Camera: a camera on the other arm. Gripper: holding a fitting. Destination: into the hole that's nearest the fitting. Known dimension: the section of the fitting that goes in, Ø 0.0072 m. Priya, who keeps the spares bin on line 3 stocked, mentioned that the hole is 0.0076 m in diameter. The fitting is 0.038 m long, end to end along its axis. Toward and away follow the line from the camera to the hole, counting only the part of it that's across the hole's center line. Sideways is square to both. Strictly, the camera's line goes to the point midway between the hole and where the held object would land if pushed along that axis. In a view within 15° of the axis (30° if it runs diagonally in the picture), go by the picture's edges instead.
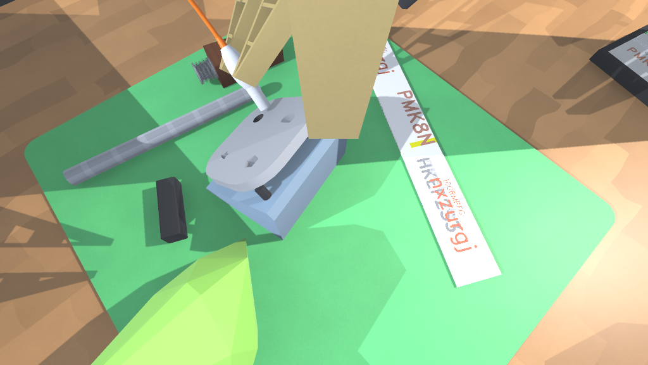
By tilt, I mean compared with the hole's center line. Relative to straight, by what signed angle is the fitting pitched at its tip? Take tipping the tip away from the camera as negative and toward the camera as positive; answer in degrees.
+15.6°

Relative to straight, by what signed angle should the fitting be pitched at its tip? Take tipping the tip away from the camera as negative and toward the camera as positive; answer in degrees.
-15.6°

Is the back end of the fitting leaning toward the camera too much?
No

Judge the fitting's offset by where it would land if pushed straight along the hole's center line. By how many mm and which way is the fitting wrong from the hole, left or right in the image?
7 mm right
